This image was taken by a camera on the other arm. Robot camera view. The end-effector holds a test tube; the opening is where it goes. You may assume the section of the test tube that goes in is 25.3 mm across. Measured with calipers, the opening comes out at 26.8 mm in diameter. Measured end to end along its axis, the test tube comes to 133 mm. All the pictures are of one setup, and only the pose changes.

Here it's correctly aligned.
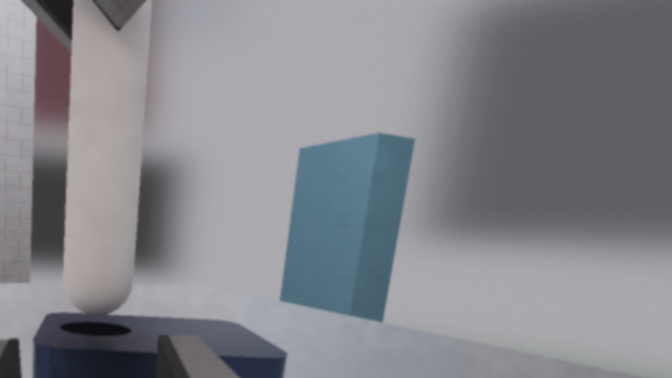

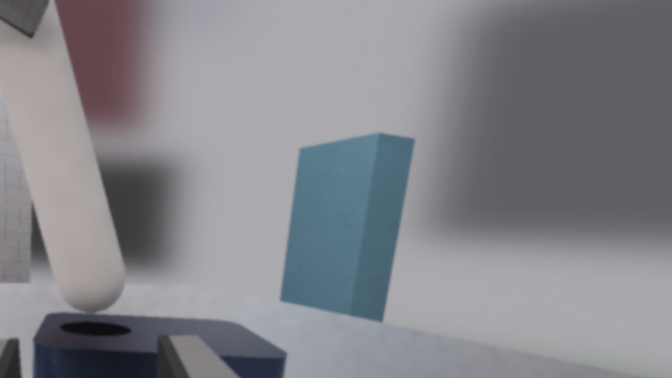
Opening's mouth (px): (95, 328)
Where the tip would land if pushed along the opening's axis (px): (98, 330)
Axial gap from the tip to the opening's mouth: 7.1 mm

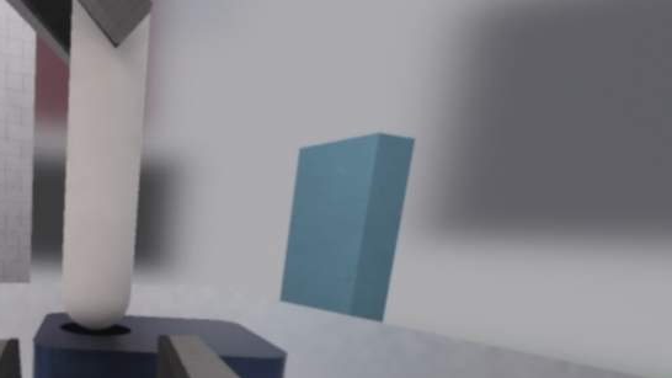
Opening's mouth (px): (95, 328)
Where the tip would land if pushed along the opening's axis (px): (94, 328)
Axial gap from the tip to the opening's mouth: 0.2 mm

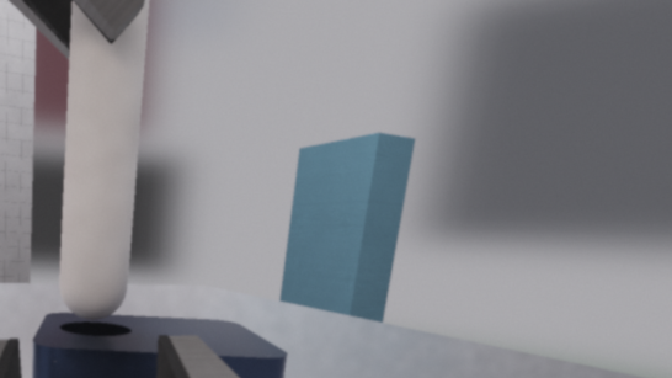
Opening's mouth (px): (95, 328)
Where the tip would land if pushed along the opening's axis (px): (91, 325)
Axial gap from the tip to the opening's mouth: 2.8 mm

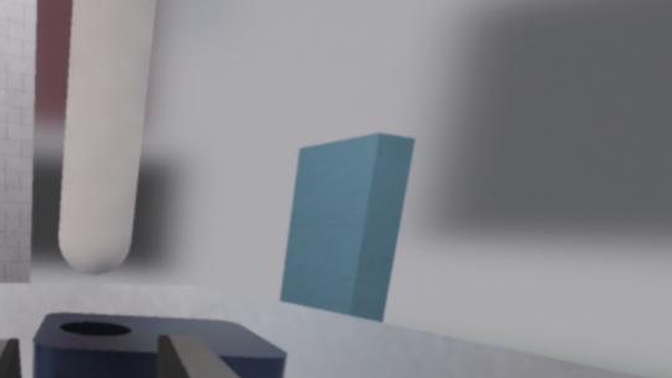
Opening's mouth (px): (95, 328)
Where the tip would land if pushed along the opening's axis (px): (89, 328)
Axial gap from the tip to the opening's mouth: 20.3 mm

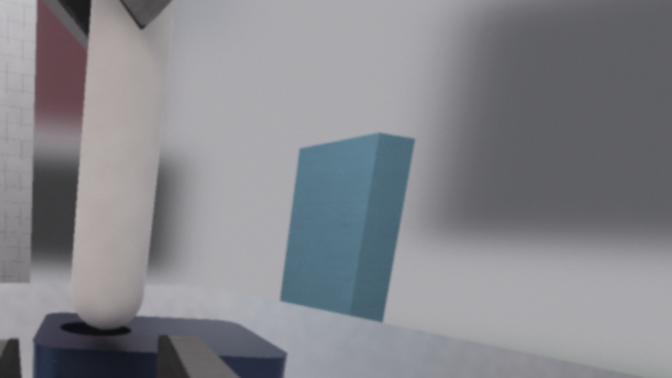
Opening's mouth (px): (95, 328)
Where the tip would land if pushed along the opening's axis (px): (103, 334)
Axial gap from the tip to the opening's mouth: 2.2 mm

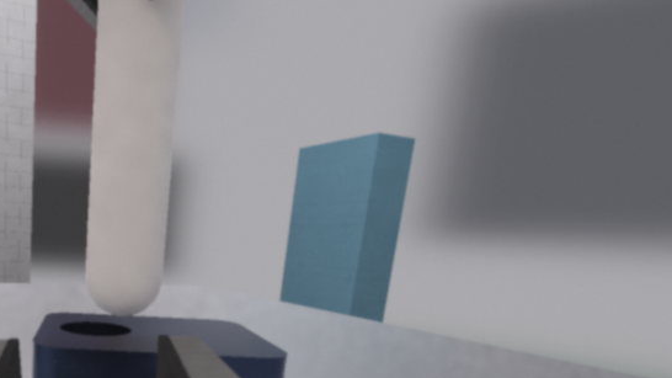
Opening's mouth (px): (95, 328)
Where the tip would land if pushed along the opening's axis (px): (119, 337)
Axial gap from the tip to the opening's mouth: 7.9 mm

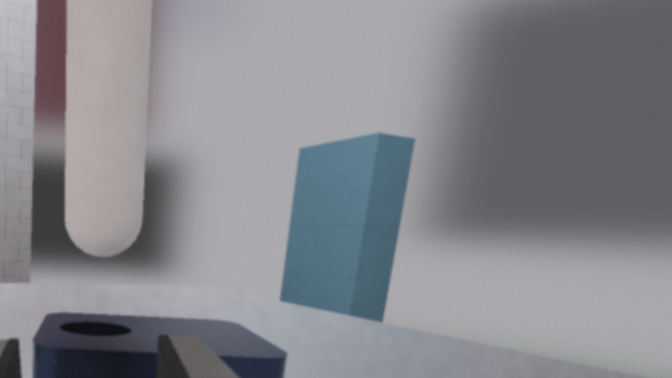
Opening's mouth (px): (95, 328)
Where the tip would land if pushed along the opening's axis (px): (98, 335)
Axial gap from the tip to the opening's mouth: 27.2 mm
